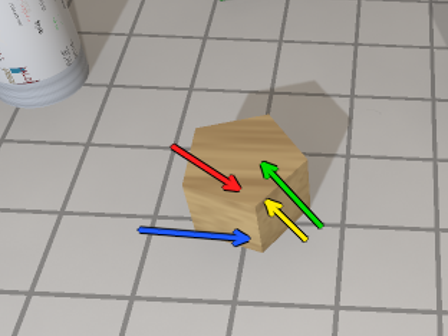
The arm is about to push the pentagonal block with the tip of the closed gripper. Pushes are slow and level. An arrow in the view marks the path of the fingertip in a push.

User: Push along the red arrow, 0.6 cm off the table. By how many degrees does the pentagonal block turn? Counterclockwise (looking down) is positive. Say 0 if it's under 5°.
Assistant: 0

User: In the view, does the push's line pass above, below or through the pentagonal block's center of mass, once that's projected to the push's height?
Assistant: Through it

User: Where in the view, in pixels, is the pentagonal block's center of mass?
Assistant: [246, 182]

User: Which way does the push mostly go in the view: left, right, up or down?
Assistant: right

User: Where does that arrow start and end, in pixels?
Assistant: From [173, 146] to [237, 188]
